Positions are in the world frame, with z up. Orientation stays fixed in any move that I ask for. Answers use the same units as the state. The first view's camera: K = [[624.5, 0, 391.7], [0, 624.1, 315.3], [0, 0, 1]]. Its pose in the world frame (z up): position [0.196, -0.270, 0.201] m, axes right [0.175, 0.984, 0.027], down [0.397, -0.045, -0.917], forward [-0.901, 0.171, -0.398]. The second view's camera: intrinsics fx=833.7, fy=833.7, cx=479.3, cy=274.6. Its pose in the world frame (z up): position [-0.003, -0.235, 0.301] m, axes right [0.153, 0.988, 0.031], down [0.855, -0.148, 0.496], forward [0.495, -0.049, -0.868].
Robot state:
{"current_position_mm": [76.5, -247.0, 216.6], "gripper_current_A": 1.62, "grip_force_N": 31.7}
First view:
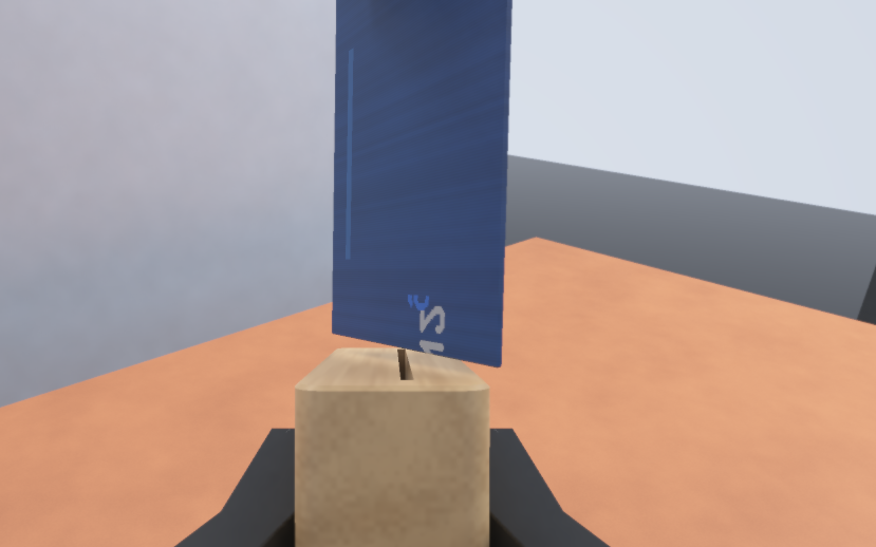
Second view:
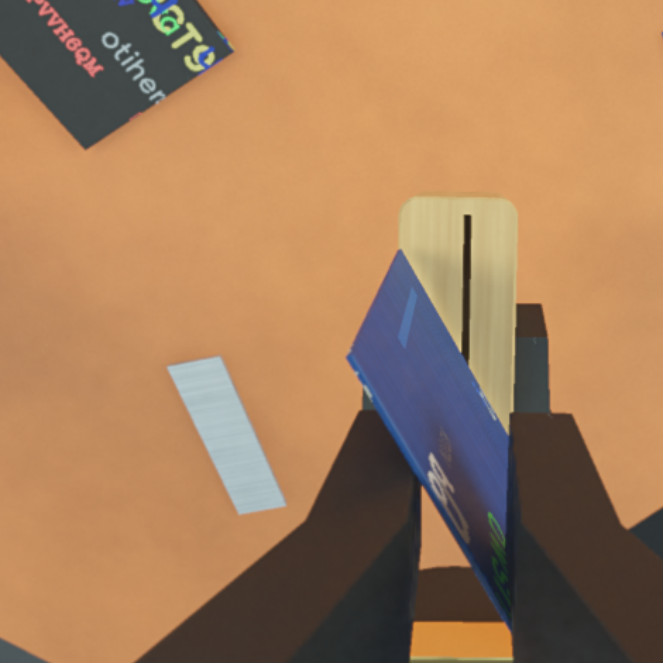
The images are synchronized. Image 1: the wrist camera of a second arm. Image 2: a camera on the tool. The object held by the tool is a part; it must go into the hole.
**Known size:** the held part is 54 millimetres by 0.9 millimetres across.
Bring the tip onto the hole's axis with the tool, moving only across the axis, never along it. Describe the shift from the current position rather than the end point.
[-2.8, 1.5, -1.2]
